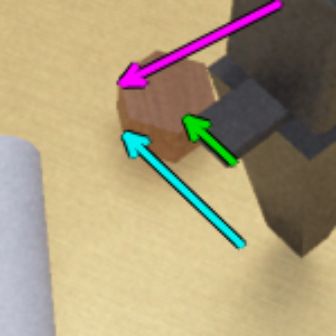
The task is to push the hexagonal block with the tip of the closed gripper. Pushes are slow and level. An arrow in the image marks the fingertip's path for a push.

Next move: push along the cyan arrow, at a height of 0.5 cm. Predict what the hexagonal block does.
It slides, and turns clockwise by about 50° (seen from above).
